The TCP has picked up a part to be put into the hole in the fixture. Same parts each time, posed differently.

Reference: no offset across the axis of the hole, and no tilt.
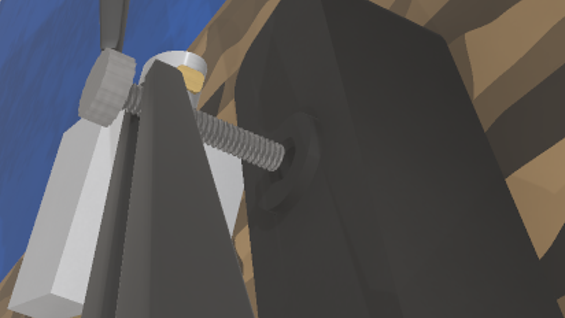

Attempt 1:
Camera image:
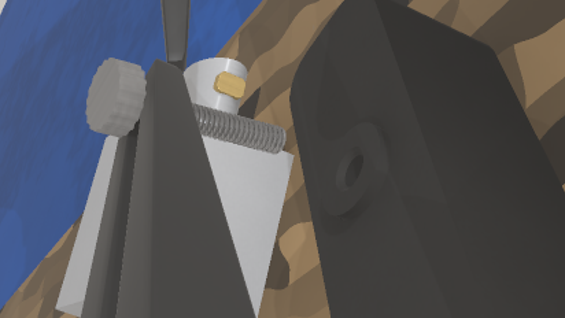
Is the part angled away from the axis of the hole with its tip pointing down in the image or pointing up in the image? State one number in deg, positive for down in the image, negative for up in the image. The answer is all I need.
-7
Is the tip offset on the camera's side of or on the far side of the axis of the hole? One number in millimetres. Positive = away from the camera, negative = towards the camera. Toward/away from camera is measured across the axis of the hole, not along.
-0.3

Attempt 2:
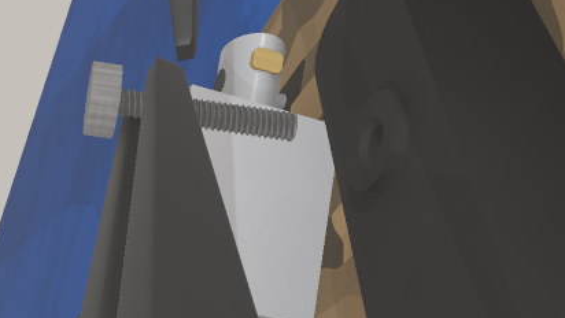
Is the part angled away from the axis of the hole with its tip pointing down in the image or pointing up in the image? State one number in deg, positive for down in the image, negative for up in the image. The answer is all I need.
-7
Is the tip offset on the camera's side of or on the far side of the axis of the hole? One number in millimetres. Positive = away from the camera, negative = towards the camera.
1.0

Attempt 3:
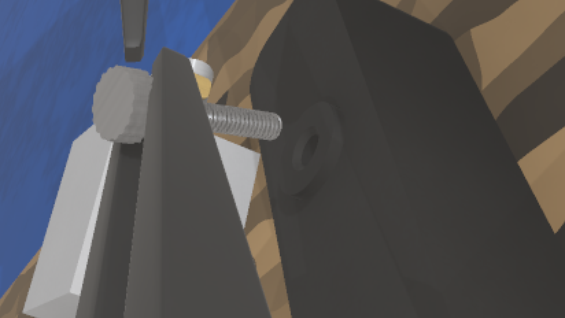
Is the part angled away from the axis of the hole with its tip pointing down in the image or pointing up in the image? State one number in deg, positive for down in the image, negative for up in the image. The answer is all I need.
-11
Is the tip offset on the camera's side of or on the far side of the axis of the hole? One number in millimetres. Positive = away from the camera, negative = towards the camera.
1.6

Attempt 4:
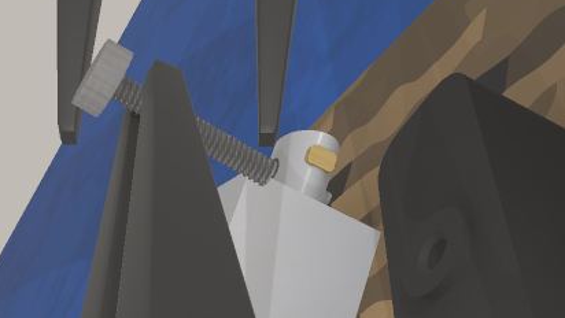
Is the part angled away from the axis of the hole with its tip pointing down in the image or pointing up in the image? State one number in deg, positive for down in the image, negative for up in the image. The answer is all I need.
4
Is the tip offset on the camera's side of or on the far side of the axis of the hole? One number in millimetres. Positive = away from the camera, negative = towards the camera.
-6.4
